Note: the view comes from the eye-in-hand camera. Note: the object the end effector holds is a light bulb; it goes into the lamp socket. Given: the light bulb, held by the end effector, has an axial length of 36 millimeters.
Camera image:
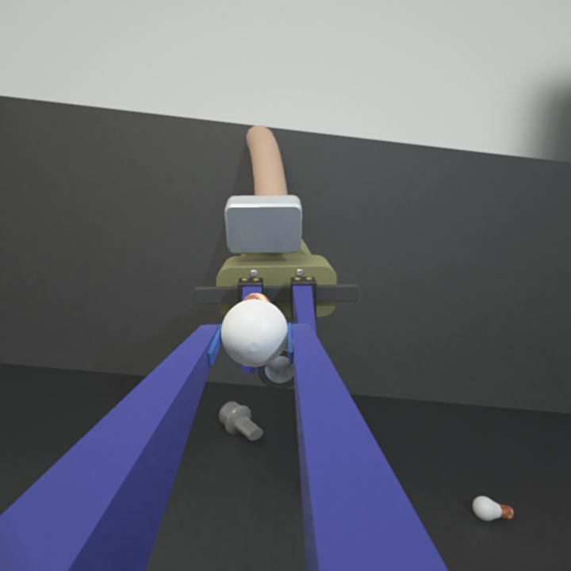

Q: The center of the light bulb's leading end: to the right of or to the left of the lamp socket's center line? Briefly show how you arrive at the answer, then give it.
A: Leading end at [256, 307], lamp socket at [280, 369]
Gap along the axis ≈ 3.1 mm
Pushed straight in, it lands at [256, 304]
Its miss has a component of 25.5 px to the left
Scale that way ≈ 2.43 px/mm
Offset = 25.5 / 2.43 = 10.5 mm
Answer: Left
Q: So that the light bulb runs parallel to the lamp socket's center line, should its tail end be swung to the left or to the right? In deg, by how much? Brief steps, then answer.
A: Leading end at [256, 307]
30 mm back along its center line: [254, 338]
If it were straight, that would be at [251, 337]
The difference has a component of 2.6 px to the right
At about 3.19 px/mm, that's 2.6 / 3.19 = 0.8 mm
Its tail end leans asin(0.8 / 30) = 2° that way, so its leading end points to the left
Answer: 2° left
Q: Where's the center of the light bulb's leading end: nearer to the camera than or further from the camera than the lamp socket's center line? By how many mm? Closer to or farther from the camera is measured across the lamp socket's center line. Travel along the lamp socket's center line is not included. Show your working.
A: Leading end at [256, 307], lamp socket at [280, 369]
Gap along the axis ≈ 3.1 mm
Pushed straight in, it lands at [256, 304]
Its miss has a component of 64.4 px nearer to the camera
Scale that way ≈ 2.25 px/mm
Offset = 64.4 / 2.25 = 28.6 mm
Answer: 28.6 mm nearer
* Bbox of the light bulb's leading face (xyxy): [241, 293, 270, 320]
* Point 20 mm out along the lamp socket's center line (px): [281, 395]
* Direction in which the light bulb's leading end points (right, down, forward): [-0.06, -0.27, 0.96]
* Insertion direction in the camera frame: [-0.03, -0.26, 0.96]
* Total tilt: 2°
